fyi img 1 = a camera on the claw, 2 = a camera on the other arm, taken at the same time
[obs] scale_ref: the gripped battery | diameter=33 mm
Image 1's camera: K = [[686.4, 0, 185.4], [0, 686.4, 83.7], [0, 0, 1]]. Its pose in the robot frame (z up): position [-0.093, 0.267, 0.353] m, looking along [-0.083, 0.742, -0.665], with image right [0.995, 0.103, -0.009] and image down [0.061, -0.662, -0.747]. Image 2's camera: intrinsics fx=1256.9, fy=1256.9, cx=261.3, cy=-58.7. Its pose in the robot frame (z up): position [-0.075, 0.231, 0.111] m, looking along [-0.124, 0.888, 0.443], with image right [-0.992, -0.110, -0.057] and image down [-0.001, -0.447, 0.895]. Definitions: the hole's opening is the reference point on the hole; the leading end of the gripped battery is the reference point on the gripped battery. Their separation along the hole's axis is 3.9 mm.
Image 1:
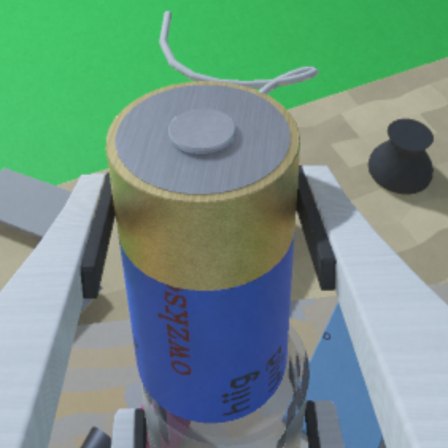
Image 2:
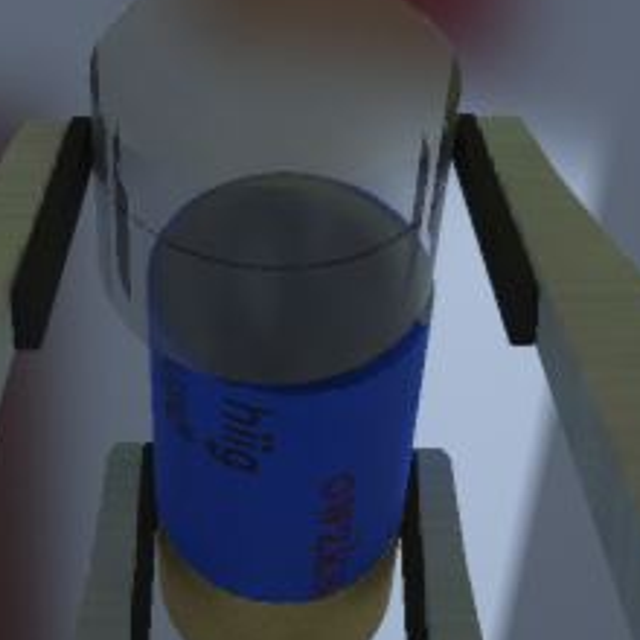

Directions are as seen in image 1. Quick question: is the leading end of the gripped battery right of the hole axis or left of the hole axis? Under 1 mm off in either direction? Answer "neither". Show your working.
Tip at (211, 351), hole at (224, 362)
Gap along the axis ≈ 3.9 mm
Pushed straight in, it lands at (211, 361)
Its miss has a component of 13.1 px left
Scale that way ≈ 4.49 px/mm
Offset = 13.1 / 4.49 = 2.9 mm
Final answer: left
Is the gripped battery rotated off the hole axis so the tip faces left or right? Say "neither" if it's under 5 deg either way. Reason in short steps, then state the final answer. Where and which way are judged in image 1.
Tip at (211, 351)
50 mm back along its center line: (204, 181)
If it were straight, that would be at (208, 187)
The difference has a component of 4.1 px left
At about 5.61 px/mm, that's 4.1 / 5.61 = 0.7 mm
Its tail end leans asin(0.7 / 50) = 1° that way, so its tip points right
Final answer: neither
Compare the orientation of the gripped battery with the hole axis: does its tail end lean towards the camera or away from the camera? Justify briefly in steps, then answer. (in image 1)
Tip at (211, 351)
50 mm back along its center line: (204, 181)
If it were straight, that would be at (208, 187)
The difference has a component of 5.9 px away from the camera
At about 3.95 px/mm, that's 5.9 / 3.95 = 1.5 mm
Its tail end leans asin(1.5 / 50) = 2° that way, so its tip points towards the camera
Final answer: away
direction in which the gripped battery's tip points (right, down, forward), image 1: [0.05, 0.83, 0.56]
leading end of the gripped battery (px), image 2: (290, 271)
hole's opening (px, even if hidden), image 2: (266, 248)
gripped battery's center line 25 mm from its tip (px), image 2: (283, 407)
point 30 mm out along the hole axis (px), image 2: (257, 419)
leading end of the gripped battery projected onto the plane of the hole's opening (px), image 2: (292, 247)
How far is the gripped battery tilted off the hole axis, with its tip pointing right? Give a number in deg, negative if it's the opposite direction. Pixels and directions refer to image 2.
-1
